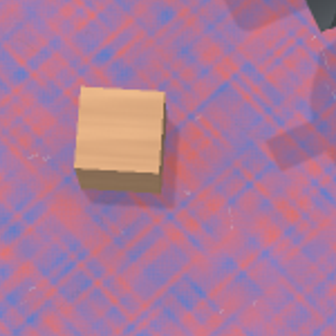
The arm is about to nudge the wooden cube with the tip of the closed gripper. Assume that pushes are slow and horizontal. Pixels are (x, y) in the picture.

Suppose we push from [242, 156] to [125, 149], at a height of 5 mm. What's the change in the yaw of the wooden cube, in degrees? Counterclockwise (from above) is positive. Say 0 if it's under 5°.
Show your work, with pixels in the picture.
In the picture, it goes mostly left.
The center of mass is at [122, 141]. Projected to the push's height, it's at [123, 148].
The push's line passes through the center of mass.
Pushing left, through the center of mass, slides it with almost no turn.
Answer: 0
